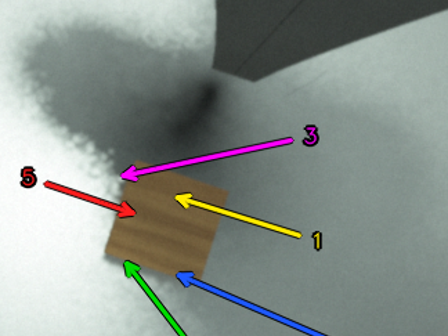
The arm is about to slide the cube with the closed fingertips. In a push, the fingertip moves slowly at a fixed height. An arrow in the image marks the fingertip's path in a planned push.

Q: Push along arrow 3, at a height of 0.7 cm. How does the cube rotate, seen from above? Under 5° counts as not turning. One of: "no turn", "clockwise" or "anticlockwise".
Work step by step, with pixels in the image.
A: The push goes from (290, 140) to (123, 175).
In the image, it goes mostly left.
The center of mass is at (162, 223).
The push's line passes above the center of mass.
Pushing left, above the center of mass, turns it counterclockwise.
Answer: anticlockwise
